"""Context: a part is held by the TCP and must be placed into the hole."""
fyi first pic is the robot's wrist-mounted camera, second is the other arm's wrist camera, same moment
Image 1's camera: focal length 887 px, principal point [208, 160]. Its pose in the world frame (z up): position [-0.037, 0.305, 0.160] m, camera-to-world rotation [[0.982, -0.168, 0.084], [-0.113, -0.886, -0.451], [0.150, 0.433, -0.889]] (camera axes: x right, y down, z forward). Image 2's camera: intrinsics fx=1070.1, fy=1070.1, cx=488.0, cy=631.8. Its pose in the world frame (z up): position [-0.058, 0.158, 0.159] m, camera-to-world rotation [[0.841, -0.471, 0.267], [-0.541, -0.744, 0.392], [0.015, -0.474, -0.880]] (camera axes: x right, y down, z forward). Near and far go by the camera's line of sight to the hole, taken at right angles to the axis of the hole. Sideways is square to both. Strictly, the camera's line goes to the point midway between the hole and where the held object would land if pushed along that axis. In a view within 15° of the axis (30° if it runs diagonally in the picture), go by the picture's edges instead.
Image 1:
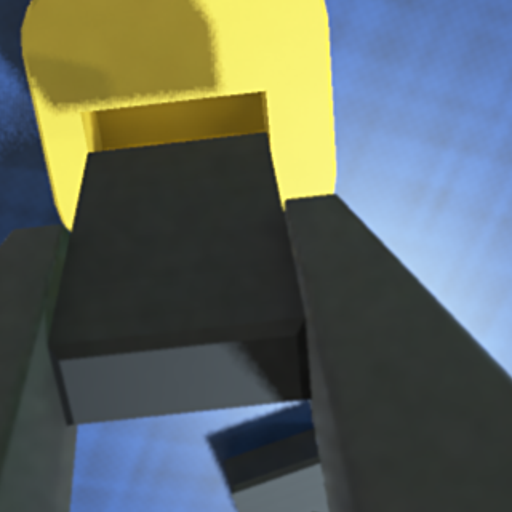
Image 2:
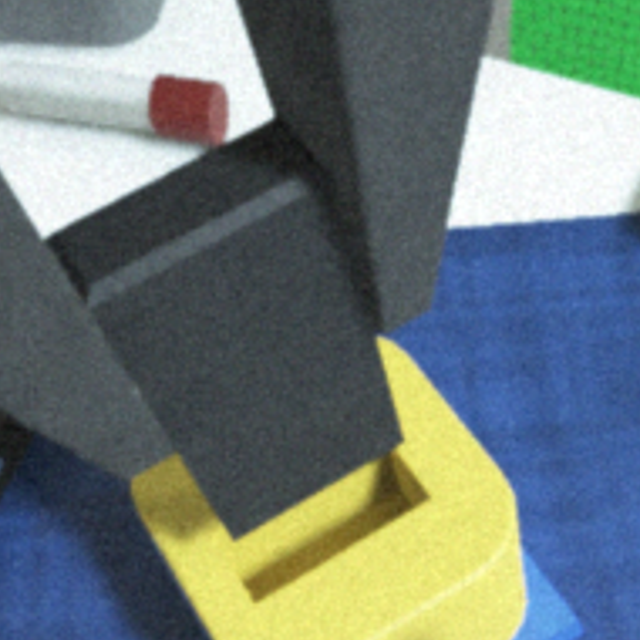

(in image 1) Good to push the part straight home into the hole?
Yes. It's lined up and straight, so push it straight in.
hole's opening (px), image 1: [178, 141]
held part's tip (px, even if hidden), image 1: [181, 171]
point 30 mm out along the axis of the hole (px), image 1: [178, 240]
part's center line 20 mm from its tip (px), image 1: [182, 242]
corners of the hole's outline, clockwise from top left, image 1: [80, 112], [266, 90], [273, 169], [95, 189]
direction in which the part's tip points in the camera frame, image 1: [-0.03, -0.45, 0.89]
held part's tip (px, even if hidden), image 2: [303, 468]
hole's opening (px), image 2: [321, 516]
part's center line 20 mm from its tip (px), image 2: [262, 375]
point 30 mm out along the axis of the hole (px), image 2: [263, 387]
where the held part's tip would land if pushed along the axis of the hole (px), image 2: [322, 512]
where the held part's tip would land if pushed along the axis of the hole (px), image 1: [181, 138]
